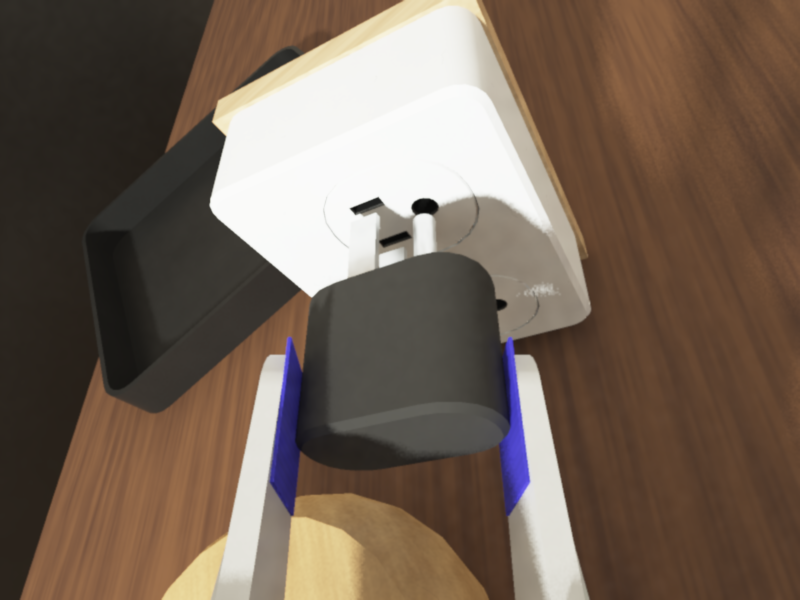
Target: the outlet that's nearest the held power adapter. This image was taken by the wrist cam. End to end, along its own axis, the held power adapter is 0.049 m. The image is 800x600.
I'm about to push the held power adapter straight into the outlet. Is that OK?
Yes. It's lined up and straight, so slide it straight in.
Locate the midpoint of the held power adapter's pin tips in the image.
(399, 228)
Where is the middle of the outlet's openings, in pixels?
(401, 216)
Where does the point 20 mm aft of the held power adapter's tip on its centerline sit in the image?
(399, 304)
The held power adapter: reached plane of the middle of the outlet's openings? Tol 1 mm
No
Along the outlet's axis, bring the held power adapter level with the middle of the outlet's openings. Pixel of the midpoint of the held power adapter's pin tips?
(399, 215)
